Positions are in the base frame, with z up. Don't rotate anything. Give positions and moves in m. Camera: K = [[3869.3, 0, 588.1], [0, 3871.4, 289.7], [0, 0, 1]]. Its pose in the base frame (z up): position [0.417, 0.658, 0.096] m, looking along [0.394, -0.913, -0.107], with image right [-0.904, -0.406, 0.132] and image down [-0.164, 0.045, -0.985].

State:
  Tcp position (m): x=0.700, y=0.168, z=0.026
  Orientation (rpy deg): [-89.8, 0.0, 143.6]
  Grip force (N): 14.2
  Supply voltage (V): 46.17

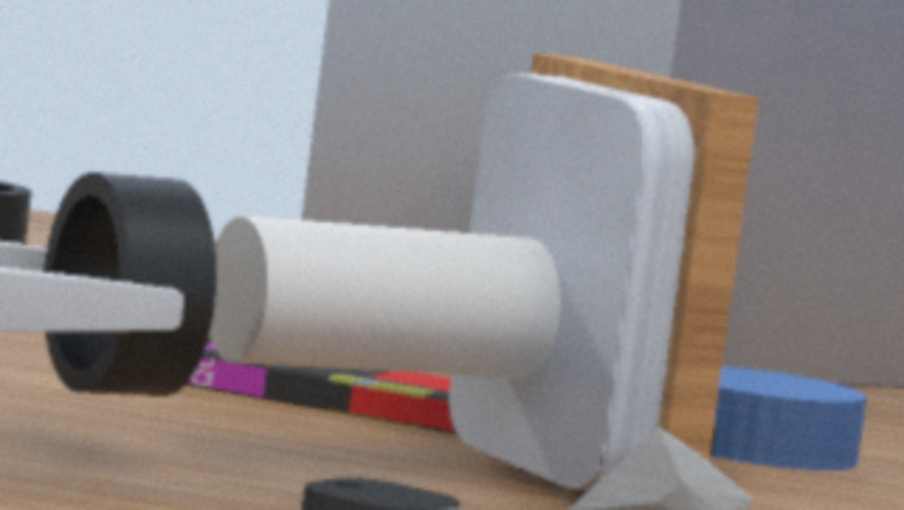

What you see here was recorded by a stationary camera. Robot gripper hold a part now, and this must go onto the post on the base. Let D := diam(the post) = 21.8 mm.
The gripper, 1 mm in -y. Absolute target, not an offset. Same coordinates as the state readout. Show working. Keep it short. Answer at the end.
Now at x=0.700, y=0.168, z=0.026
Move by x=0.000, y=-0.001, z=0.000
x: 0.700 + 0.000 = 0.700
y: 0.168 - 0.001 = 0.167
z: 0.026 + 0.000 = 0.026
Answer: x=0.700, y=0.167, z=0.026
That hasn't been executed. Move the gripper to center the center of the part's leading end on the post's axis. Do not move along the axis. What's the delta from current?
x=0.001, y=-0.001, z=0.000
